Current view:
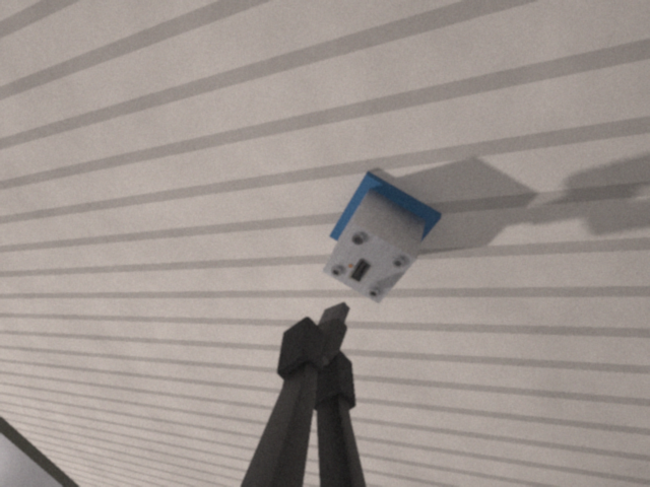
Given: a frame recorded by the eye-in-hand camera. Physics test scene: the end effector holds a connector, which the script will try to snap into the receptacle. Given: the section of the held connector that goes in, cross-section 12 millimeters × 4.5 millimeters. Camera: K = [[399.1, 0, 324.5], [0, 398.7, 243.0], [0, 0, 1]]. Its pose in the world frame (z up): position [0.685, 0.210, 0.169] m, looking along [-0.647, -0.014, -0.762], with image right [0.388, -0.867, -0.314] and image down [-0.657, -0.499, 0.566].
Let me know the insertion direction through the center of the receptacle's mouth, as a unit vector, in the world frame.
[0.00, 0.00, -1.00]

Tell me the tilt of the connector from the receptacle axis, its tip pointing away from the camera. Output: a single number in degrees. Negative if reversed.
0.0

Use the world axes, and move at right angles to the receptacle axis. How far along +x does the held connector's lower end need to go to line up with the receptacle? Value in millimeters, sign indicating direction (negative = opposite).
12.3

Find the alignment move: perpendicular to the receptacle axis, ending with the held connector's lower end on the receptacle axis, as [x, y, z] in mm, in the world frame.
[12.3, -1.3, 0.0]

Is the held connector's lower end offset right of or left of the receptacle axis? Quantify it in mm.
Left, 3.4 mm

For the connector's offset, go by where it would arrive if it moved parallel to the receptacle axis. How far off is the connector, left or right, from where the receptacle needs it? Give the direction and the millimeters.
3.4 mm left

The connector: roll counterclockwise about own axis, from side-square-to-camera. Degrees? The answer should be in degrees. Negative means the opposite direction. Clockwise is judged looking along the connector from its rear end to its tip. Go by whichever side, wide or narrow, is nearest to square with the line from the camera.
-34.2

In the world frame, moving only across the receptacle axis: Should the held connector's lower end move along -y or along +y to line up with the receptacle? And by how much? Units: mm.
-y, 1.3 mm

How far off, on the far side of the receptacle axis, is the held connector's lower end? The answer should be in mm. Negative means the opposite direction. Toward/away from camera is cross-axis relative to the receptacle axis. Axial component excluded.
11.9

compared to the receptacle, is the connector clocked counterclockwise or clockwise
clockwise

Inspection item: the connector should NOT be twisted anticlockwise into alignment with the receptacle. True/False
False

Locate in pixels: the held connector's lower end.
(337, 308)

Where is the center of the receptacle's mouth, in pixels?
(360, 271)

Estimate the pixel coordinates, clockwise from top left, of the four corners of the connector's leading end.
(324, 309), (344, 301), (350, 308), (330, 315)

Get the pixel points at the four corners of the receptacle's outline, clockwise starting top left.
(362, 260), (371, 265), (359, 282), (350, 277)

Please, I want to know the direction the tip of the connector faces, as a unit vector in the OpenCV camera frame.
[0.31, -0.57, 0.76]

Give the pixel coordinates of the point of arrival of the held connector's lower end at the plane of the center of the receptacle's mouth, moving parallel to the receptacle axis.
(346, 286)

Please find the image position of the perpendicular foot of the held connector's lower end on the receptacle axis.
(351, 294)

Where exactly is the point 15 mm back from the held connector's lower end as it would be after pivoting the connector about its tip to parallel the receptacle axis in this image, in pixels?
(326, 333)
